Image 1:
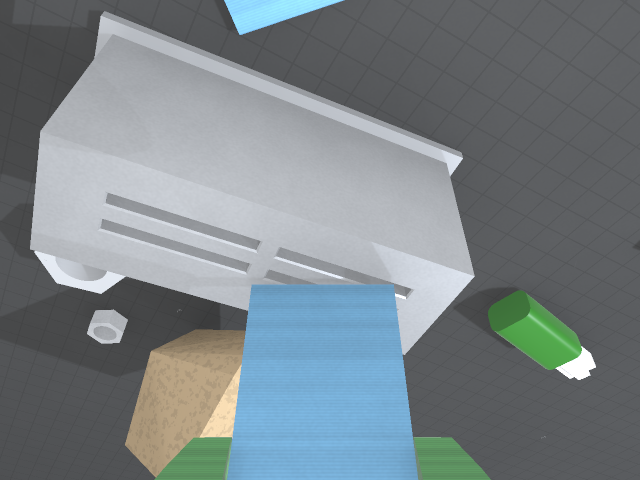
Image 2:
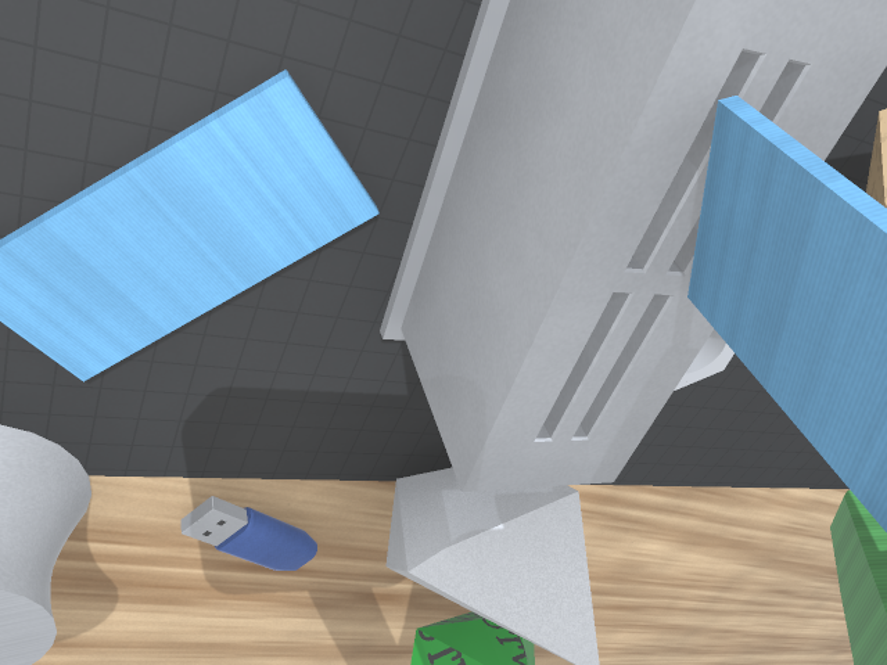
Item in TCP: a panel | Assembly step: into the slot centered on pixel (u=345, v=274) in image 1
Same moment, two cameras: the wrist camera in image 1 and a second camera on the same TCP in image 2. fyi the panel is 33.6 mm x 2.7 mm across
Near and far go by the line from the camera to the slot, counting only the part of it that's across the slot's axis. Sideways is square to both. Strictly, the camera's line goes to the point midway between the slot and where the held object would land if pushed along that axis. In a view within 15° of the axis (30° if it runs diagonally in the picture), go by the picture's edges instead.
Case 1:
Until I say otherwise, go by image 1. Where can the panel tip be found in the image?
(322, 287)
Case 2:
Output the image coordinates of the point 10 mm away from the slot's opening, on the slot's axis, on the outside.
(345, 306)
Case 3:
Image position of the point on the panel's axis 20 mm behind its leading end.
(322, 358)
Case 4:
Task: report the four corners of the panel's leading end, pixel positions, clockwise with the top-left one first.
(251, 283), (393, 283), (392, 291), (252, 291)
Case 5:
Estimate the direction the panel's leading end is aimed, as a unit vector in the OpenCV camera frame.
[0.00, -0.68, 0.73]
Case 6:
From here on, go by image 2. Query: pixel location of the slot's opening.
(689, 172)
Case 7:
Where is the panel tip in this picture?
(708, 206)
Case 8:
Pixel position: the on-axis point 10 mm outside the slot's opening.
(728, 212)
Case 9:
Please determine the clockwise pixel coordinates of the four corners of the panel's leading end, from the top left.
(717, 99), (736, 94), (702, 291), (686, 296)
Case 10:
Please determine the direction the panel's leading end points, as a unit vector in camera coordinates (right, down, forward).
[-0.30, -0.64, 0.71]
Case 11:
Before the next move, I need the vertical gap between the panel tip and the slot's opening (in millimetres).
1.7
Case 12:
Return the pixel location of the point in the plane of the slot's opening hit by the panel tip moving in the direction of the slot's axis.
(702, 199)
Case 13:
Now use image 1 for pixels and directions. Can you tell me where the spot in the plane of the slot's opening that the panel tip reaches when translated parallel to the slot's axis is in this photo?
(322, 282)
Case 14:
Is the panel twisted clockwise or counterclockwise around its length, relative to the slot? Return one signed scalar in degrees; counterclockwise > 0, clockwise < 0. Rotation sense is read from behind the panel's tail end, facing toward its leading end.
23
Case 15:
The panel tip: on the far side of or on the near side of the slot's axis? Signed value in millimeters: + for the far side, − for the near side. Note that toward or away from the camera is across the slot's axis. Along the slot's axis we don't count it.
2.9
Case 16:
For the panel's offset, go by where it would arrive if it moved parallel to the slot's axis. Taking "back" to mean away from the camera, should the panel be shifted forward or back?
forward
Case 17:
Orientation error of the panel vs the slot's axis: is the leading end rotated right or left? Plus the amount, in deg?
1° left
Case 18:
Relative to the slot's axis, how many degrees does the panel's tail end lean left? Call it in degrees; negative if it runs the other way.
-1
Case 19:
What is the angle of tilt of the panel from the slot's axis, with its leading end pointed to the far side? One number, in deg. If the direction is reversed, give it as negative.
-1
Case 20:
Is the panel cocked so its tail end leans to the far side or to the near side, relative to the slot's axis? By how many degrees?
1° to the far side
